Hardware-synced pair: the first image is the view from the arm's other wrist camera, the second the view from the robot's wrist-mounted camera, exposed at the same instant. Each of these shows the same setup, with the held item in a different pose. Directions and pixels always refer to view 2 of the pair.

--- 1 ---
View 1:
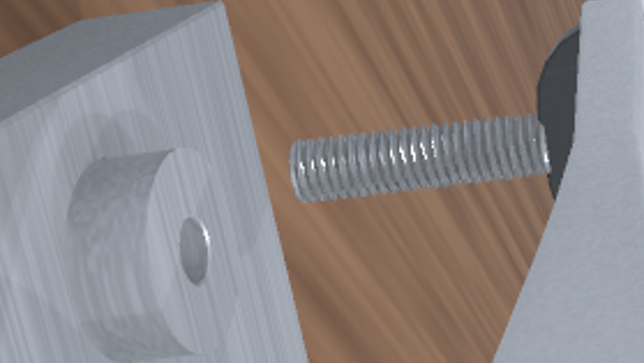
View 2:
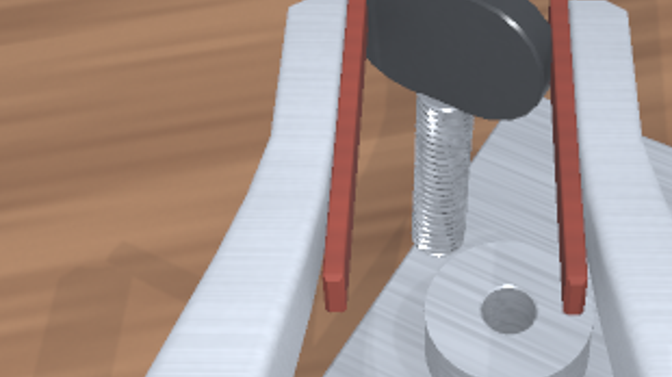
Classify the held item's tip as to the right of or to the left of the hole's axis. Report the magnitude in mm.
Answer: 8 mm left

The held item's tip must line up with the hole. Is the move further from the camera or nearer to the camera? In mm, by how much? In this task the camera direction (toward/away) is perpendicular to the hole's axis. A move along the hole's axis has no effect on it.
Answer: 0 mm

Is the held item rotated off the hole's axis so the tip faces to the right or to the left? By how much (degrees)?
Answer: 2 degrees left
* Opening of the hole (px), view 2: (508, 309)
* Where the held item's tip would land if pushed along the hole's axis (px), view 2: (438, 306)

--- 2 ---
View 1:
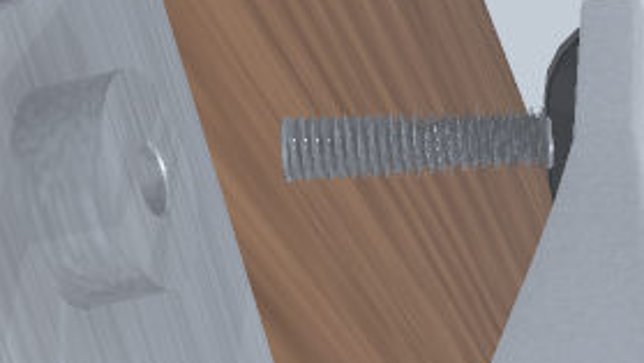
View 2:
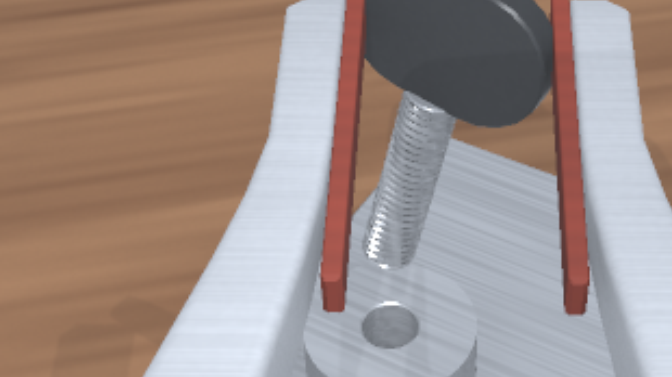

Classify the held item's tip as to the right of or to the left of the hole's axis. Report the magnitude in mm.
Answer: 0 mm

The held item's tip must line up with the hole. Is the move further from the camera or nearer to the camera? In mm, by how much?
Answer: 0 mm

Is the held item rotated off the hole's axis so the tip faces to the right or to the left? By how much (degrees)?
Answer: 13 degrees left
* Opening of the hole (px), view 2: (390, 325)
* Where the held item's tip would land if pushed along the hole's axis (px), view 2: (390, 323)

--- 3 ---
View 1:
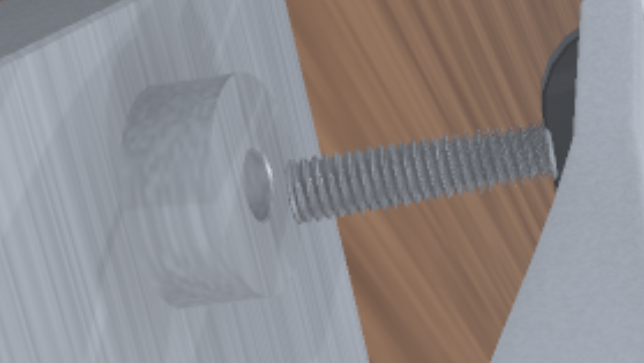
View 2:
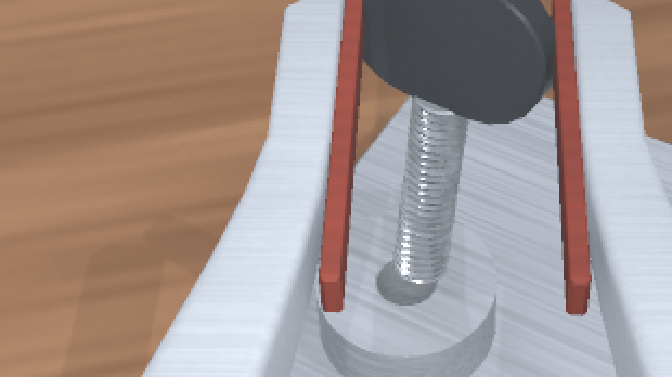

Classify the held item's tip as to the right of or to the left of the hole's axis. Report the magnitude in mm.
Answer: 1 mm right

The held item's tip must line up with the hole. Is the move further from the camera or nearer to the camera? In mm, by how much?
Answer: 0 mm

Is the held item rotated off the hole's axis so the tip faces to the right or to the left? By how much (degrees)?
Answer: 6 degrees left
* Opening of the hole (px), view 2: (406, 279)
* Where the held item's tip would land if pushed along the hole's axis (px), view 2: (420, 280)

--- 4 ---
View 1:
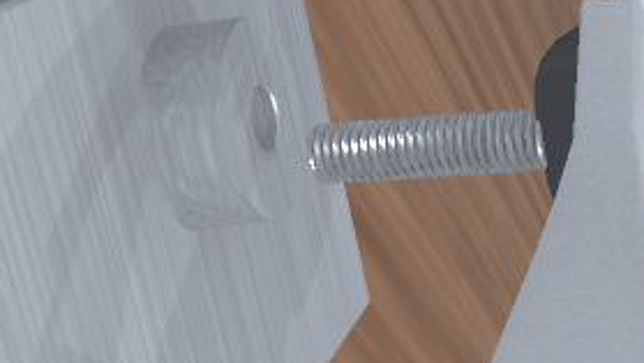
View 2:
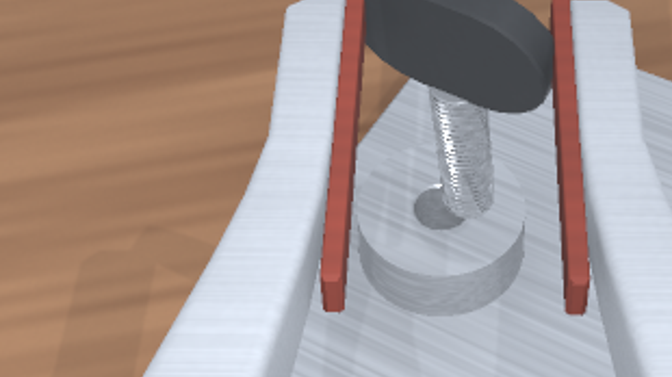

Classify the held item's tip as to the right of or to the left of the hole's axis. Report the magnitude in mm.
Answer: 3 mm right

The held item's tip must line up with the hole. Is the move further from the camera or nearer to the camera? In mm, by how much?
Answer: 2 mm further

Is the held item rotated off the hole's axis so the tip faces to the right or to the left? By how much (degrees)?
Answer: 4 degrees right
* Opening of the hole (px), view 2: (441, 206)
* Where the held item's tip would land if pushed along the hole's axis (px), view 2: (468, 223)

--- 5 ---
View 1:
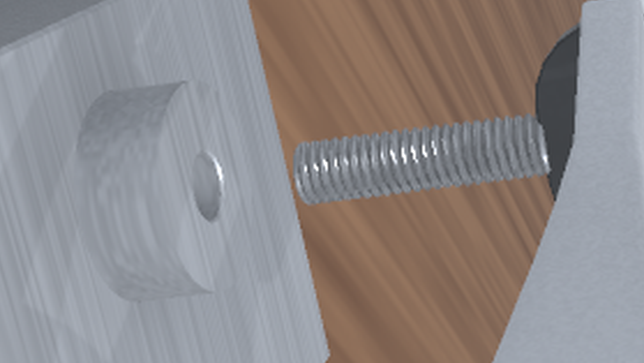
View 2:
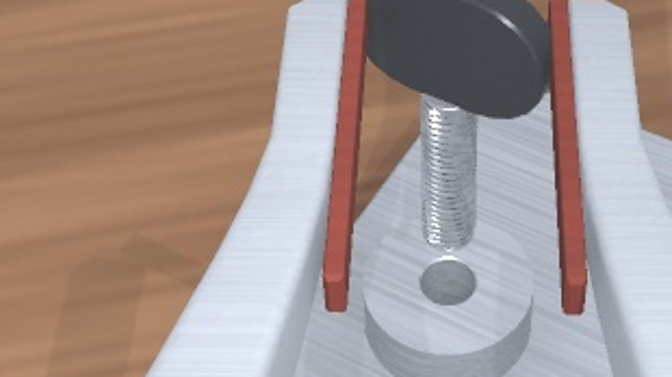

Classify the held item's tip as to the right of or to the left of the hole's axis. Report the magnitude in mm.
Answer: 0 mm

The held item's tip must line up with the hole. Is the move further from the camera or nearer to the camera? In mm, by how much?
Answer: 0 mm

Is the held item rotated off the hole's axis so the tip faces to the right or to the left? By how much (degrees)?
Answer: 0 degrees
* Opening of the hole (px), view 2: (448, 280)
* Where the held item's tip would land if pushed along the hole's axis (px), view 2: (448, 280)
